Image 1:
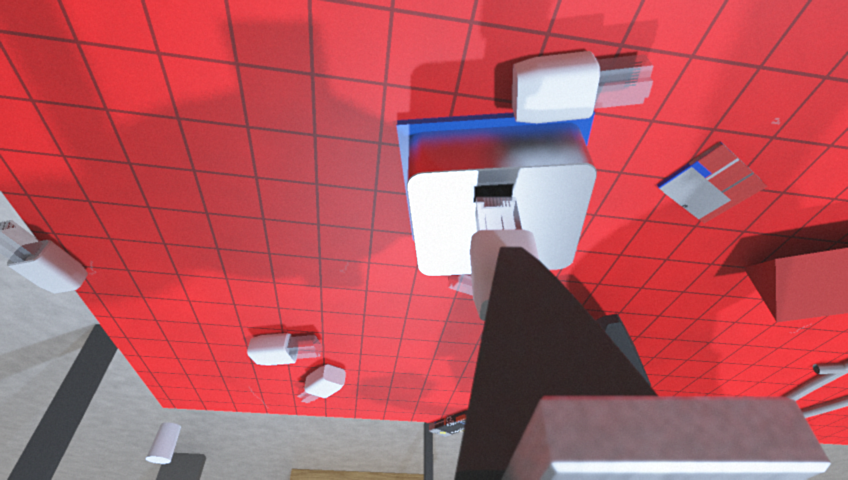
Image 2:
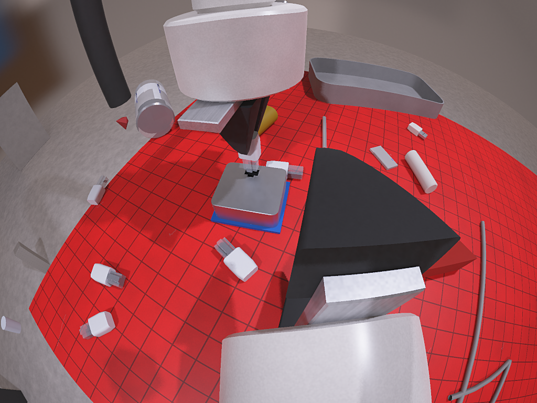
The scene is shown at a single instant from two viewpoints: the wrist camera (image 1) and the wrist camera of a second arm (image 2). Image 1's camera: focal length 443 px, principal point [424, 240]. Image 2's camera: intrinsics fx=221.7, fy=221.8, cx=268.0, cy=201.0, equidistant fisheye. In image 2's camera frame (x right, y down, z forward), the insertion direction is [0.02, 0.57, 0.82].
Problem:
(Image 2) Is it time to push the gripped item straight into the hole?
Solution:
No. Turn the gripped item 4° counterclockwise, as seen from its tail end. Then guide it straight in.
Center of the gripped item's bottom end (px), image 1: [494, 205]
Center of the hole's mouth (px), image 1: [493, 193]
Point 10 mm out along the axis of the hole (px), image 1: [496, 216]
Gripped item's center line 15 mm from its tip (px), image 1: [500, 243]
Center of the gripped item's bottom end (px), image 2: [251, 167]
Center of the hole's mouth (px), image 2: [251, 172]
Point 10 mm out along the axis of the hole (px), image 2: [251, 164]
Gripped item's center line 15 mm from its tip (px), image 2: [249, 155]
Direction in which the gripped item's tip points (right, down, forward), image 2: [0.02, 0.57, 0.82]
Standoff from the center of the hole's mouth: 0.54 cm
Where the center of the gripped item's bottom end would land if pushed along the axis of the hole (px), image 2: [251, 172]
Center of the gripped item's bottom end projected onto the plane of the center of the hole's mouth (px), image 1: [492, 193]
